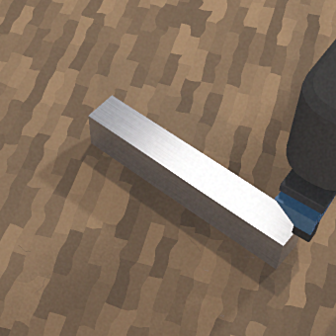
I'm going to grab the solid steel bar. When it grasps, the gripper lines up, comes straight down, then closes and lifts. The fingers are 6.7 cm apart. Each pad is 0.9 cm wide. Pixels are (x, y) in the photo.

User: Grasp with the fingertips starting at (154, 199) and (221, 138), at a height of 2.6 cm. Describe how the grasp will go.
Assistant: It's held firmly, and lifts cleanly.
